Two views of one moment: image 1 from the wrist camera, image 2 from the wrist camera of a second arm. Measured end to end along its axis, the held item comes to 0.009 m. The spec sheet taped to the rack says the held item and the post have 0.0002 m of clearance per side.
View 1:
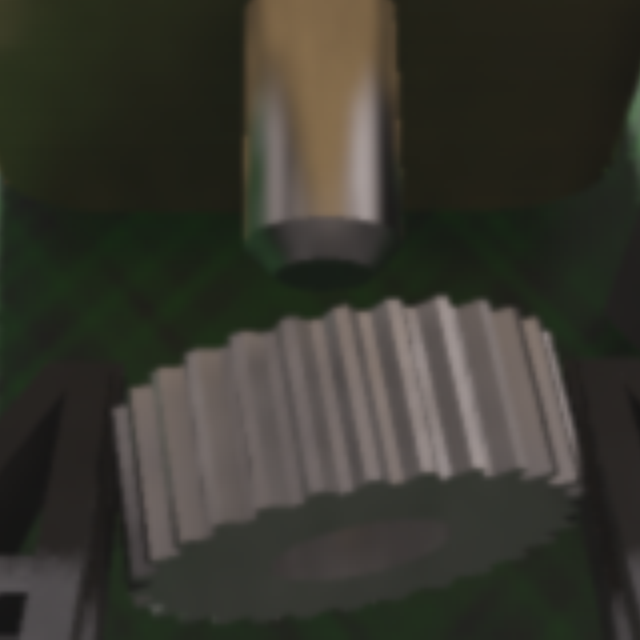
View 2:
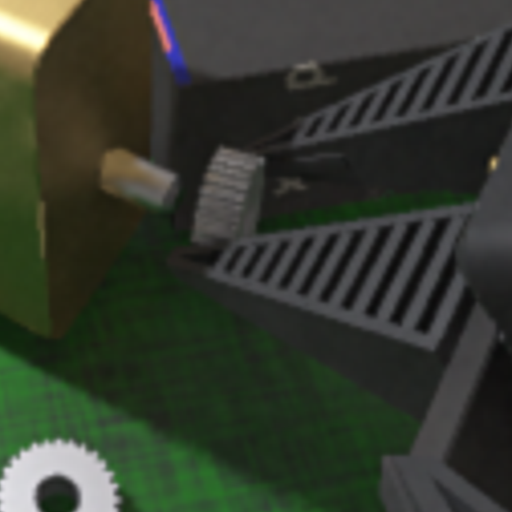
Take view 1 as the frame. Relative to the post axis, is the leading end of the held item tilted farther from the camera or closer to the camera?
farther
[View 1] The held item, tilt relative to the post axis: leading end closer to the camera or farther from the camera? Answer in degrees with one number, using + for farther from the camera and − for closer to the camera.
2.3
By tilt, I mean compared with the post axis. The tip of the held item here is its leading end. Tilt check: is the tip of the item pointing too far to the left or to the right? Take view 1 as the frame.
left
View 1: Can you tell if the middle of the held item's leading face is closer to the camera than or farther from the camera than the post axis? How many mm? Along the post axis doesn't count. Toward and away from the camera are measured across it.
2 mm closer
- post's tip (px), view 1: (324, 275)
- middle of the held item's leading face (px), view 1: (332, 388)
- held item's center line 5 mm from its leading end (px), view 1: (348, 480)
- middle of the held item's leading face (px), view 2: (209, 206)
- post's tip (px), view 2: (178, 199)
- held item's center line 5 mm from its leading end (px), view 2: (232, 212)
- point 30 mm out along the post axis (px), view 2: (310, 259)
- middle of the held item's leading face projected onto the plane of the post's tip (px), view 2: (179, 193)
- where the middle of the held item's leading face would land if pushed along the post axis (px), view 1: (329, 264)
